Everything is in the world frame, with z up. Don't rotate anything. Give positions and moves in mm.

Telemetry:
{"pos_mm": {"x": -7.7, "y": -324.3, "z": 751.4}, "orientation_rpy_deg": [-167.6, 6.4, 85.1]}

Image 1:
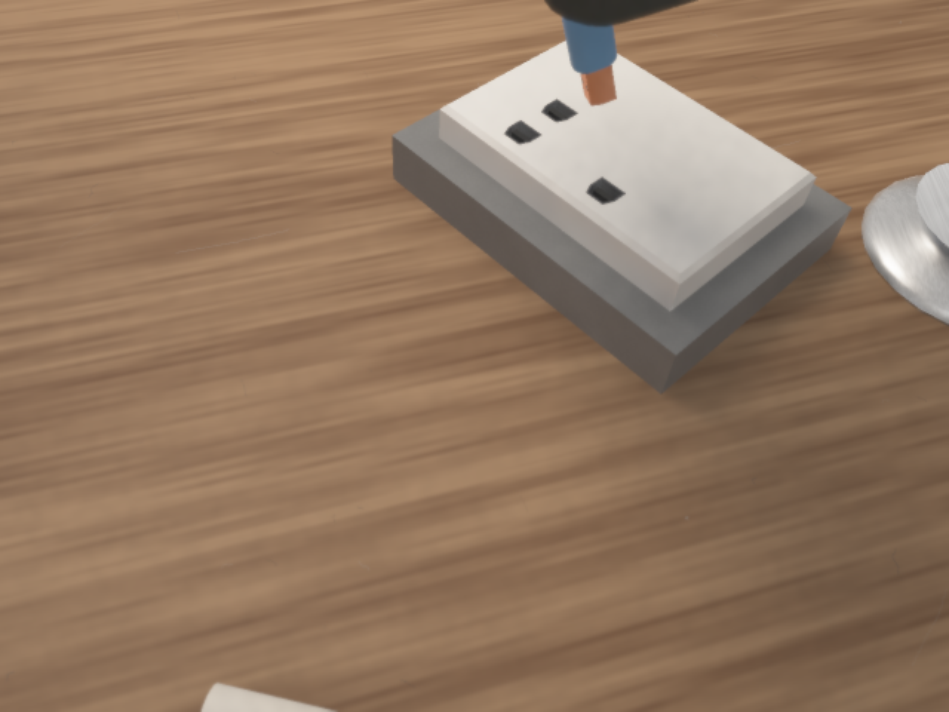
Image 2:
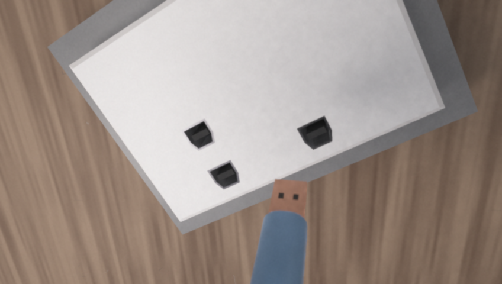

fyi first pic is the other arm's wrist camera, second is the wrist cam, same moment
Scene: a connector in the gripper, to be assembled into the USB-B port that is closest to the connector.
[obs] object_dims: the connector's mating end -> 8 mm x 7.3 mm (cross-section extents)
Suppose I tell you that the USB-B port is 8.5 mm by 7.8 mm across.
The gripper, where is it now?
{"x": -7.7, "y": -324.3, "z": 751.4}
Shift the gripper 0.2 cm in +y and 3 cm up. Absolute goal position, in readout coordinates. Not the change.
{"x": -7.7, "y": -322.3, "z": 781.4}
